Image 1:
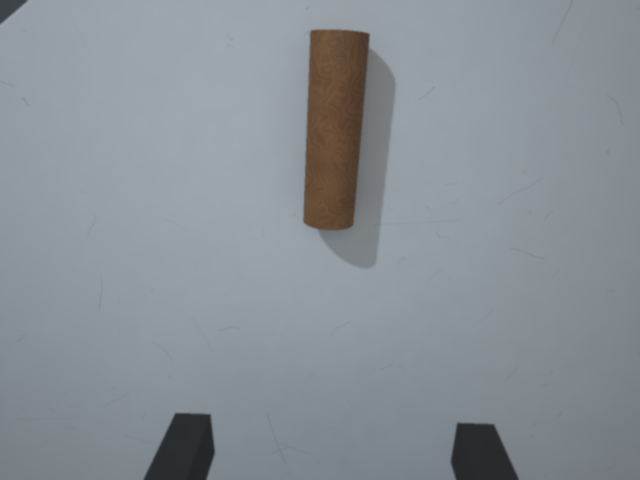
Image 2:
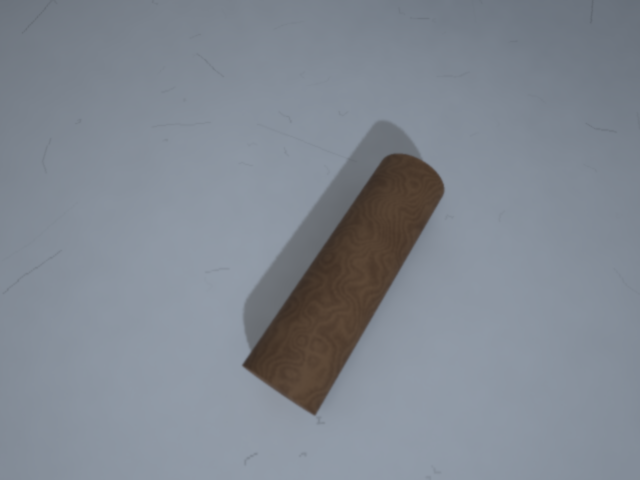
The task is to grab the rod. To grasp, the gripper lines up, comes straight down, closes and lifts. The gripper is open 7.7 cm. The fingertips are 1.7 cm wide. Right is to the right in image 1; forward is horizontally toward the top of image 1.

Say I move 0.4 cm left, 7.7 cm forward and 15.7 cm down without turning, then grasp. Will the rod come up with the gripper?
Yes

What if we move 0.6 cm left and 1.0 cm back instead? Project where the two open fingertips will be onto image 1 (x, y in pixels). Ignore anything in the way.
(198, 451) and (428, 460)

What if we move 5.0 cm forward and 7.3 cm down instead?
(248, 214) and (422, 218)

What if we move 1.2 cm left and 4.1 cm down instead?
(213, 350) and (397, 355)
